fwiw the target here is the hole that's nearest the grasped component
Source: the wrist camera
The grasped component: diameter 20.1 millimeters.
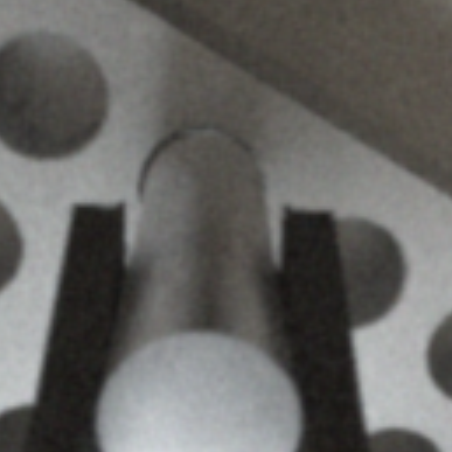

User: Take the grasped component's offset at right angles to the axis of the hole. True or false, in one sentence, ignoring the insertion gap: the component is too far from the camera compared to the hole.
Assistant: False, it is not too far from the camera.
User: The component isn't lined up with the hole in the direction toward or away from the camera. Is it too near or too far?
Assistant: Too near
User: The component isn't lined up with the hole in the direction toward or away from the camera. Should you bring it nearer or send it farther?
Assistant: Farther
